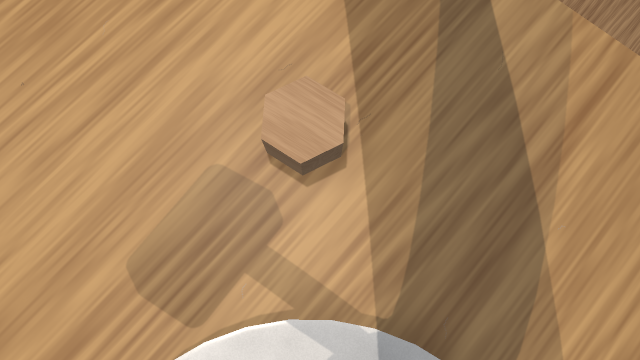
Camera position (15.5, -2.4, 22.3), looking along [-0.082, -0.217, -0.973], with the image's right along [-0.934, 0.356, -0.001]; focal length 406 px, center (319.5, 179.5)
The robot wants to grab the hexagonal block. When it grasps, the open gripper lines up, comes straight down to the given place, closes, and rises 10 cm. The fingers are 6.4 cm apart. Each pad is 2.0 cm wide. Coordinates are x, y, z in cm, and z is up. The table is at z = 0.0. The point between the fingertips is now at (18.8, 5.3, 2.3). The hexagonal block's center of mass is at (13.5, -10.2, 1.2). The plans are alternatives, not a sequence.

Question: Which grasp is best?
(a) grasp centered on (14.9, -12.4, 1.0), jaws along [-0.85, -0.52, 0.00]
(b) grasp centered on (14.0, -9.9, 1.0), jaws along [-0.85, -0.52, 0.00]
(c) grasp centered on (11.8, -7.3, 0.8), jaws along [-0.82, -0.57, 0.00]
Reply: (b)

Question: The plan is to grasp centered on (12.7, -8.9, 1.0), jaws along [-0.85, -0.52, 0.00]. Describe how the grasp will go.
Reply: It's held firmly, and lifts cleanly.

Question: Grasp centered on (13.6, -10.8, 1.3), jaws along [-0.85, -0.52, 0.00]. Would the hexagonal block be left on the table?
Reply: No

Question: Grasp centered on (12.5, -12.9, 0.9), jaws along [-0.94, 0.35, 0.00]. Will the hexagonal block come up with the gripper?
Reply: No.

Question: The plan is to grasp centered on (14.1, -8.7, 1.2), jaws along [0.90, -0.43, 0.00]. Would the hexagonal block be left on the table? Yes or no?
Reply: No

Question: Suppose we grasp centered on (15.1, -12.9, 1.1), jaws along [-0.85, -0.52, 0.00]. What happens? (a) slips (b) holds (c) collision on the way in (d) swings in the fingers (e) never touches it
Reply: a

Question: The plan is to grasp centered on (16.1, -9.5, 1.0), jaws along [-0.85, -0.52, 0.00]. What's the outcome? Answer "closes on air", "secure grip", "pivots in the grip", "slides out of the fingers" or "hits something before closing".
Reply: hits something before closing

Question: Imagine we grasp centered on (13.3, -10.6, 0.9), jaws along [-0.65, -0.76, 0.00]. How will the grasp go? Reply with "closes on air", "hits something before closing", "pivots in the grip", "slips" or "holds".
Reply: holds

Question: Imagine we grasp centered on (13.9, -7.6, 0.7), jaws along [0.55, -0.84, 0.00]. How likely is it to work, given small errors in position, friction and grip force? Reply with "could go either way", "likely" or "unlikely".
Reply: unlikely
